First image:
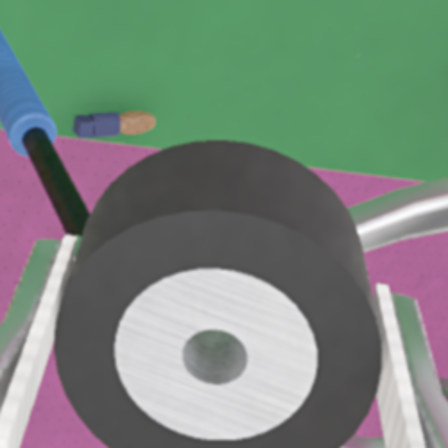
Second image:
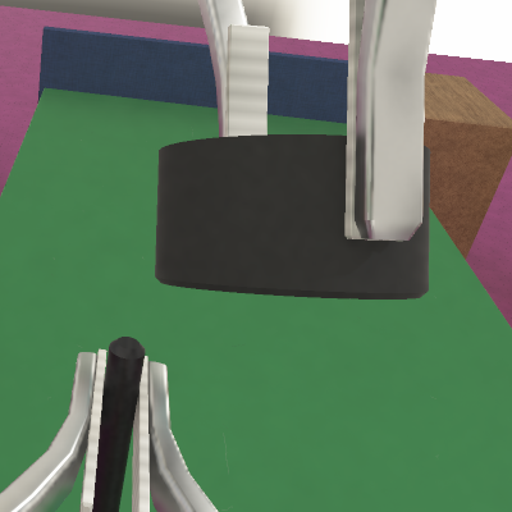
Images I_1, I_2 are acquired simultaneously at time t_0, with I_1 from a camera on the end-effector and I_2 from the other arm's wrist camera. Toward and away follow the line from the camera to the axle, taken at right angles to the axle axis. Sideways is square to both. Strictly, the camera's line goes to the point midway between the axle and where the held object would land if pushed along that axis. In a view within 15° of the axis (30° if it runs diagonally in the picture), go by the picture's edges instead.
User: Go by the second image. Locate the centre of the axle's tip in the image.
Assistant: [128, 342]

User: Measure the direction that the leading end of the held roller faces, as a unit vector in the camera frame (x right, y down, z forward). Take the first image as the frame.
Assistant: [0.12, -0.32, 0.94]

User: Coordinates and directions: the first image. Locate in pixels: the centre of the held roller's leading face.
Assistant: [220, 266]

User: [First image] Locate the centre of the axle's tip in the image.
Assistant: [137, 339]

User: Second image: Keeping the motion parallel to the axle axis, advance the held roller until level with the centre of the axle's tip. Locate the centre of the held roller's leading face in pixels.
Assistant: [265, 363]

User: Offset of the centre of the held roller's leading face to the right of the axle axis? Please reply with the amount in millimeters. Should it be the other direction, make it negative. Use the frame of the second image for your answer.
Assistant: 19

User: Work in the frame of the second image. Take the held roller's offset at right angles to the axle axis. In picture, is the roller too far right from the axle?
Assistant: Yes

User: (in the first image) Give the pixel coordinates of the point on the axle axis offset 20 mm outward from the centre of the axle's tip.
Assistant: [188, 439]

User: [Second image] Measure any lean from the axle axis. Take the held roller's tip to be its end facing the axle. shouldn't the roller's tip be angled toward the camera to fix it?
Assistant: no

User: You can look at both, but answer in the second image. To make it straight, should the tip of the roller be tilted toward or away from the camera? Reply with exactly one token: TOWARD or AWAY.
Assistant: AWAY

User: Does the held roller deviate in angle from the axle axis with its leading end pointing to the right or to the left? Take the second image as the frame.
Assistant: Right

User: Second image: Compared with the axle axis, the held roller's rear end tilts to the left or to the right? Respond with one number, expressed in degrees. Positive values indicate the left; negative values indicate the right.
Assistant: 9

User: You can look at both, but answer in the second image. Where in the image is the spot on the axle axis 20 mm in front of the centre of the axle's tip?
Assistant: [147, 215]

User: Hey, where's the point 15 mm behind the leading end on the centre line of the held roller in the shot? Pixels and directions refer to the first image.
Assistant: [215, 338]

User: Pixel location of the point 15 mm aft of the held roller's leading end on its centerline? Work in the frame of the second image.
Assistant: [286, 178]

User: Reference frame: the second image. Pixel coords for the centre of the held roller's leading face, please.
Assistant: [283, 288]

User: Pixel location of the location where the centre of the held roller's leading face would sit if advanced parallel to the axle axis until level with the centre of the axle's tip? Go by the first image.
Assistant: [185, 217]

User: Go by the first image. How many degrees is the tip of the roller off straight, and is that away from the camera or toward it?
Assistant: 14°, away from the camera

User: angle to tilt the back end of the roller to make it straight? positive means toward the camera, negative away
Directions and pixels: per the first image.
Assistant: -14°
